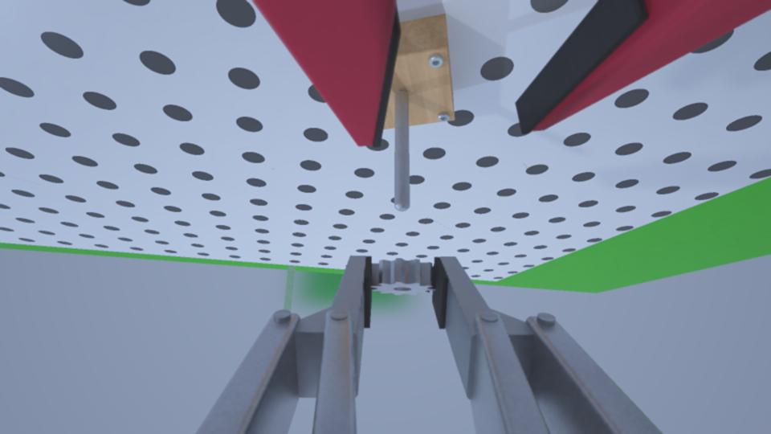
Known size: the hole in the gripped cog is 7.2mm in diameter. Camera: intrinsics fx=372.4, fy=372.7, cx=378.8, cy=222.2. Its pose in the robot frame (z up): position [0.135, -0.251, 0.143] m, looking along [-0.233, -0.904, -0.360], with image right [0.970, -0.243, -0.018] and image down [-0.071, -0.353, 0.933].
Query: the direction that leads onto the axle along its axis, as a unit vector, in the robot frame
[0.00, 0.00, -1.00]

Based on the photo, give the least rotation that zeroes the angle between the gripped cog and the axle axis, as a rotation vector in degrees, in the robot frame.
[0, 1, 0]

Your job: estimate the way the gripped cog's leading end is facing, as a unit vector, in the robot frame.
[0.01, 0.00, -1.00]
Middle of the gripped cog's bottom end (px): (402,266)
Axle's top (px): (402,209)
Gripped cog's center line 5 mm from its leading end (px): (402,279)
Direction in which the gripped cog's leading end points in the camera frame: [0.03, -0.93, 0.36]
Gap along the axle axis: 24.7 mm
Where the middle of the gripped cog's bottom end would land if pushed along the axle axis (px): (402,209)
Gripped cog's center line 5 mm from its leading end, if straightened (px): (402,279)
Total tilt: 1°
